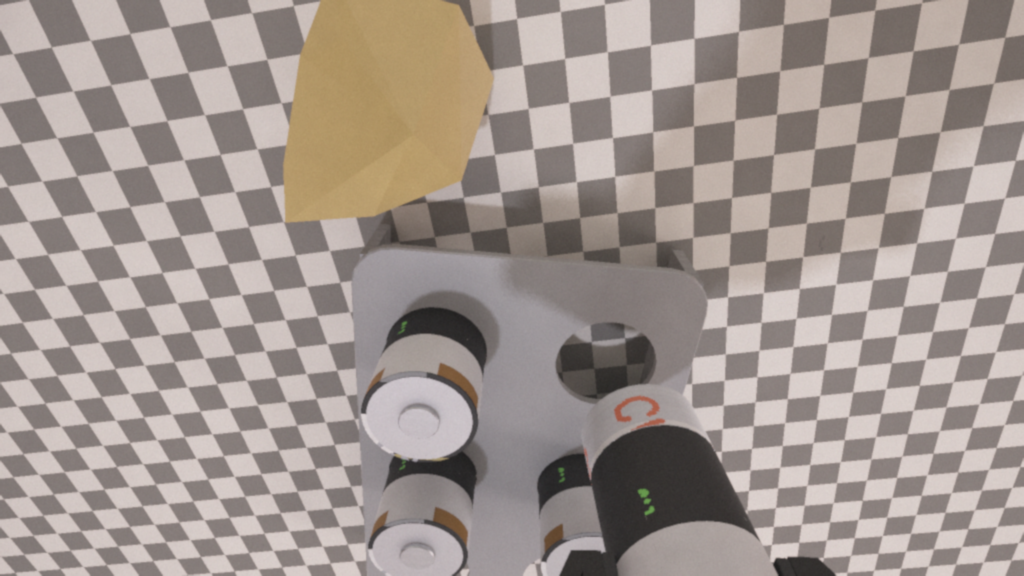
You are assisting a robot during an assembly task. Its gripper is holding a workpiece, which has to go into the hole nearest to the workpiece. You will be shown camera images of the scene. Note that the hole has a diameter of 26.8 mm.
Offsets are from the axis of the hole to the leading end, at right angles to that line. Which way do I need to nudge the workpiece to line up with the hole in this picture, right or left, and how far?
Left, 3.9 mm
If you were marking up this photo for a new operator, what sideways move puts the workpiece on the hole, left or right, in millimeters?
Left, 3.9 mm
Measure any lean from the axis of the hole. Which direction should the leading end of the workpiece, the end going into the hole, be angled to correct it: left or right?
right
